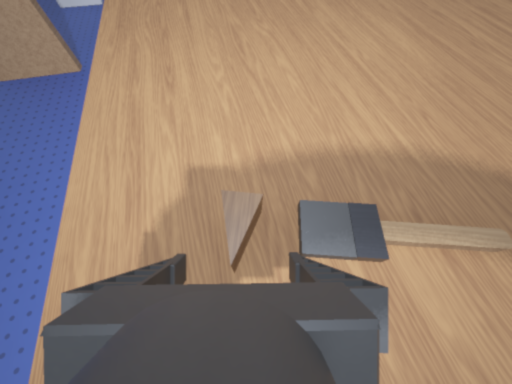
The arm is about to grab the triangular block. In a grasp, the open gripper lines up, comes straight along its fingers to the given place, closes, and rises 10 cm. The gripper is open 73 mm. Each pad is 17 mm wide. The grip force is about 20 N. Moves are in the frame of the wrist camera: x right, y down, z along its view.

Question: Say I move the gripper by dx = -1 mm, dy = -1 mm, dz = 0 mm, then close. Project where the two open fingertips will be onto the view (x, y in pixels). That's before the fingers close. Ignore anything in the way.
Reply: (185, 265) and (287, 264)

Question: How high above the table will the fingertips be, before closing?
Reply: 30 mm

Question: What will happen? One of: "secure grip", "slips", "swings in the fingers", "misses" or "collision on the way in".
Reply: secure grip

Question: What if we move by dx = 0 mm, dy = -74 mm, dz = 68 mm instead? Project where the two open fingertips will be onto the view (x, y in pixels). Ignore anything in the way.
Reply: (208, 172) and (278, 171)

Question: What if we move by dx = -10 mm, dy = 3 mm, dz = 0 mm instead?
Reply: (172, 270) and (274, 269)

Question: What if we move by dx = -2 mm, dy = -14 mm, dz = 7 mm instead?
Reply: (186, 245) and (284, 243)

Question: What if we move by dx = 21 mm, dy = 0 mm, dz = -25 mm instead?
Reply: (208, 282) and (330, 281)
